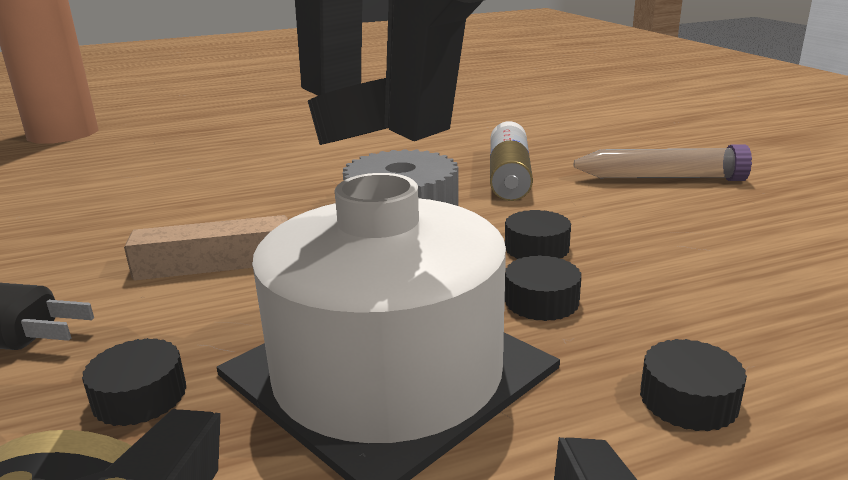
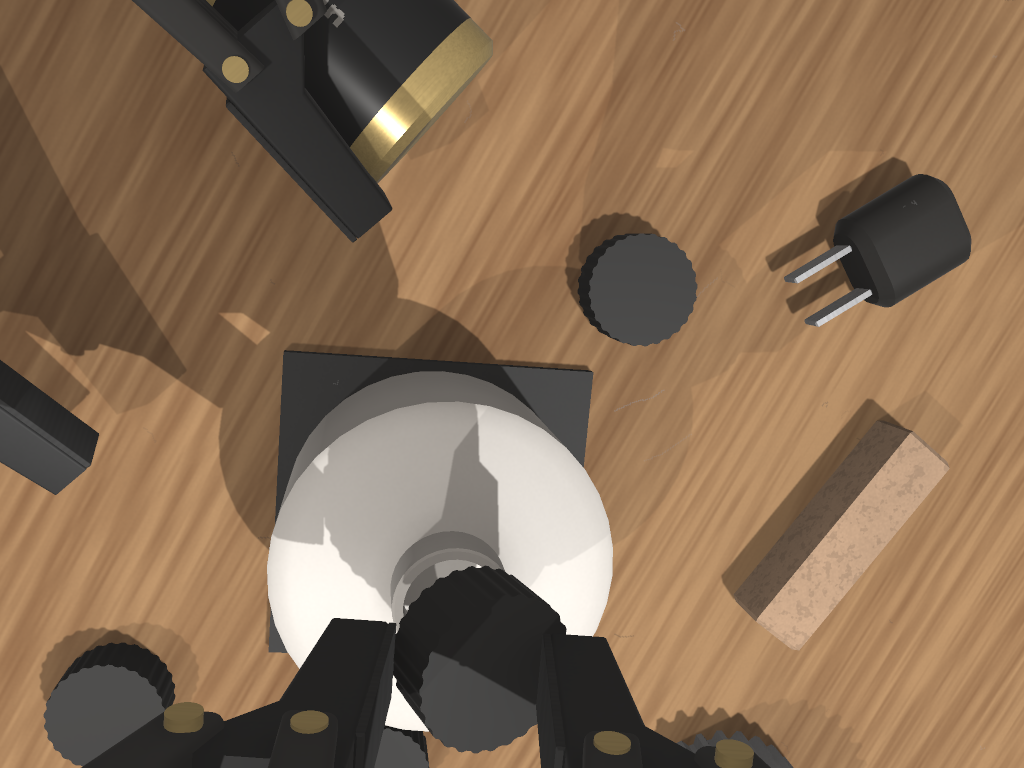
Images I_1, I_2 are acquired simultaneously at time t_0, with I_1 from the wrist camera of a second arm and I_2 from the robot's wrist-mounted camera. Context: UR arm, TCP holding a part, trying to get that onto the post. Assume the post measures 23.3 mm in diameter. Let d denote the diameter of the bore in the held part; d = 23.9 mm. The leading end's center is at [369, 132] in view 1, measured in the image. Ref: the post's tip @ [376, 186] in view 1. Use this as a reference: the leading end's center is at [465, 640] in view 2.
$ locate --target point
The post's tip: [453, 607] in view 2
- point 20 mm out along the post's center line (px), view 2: [465, 656]
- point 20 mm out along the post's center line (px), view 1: [371, 116]
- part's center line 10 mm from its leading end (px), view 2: [492, 668]
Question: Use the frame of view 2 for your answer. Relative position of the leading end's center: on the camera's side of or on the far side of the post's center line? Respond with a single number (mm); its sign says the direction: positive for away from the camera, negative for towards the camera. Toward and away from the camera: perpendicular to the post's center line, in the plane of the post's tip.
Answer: -0.6
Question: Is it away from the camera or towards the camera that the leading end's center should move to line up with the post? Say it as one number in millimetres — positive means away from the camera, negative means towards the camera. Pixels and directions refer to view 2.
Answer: 0.6
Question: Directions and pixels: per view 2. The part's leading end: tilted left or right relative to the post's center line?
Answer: left
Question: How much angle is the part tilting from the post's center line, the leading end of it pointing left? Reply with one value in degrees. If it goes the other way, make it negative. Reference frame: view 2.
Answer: 19
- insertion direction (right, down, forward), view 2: [-0.16, -0.16, 0.97]
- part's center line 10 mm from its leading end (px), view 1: [359, 95]
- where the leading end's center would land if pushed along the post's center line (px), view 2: [456, 604]
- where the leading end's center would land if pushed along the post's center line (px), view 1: [373, 186]
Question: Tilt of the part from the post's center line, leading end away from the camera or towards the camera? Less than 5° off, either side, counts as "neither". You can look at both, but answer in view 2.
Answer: towards
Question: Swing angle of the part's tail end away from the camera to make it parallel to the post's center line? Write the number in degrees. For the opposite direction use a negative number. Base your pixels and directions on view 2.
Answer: -8
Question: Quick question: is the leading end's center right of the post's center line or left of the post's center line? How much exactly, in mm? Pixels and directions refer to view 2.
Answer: right, 0.7 mm
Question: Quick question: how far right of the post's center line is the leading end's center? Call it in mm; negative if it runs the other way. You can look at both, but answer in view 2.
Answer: 0.7
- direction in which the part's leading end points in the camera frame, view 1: [0.25, 0.96, 0.15]
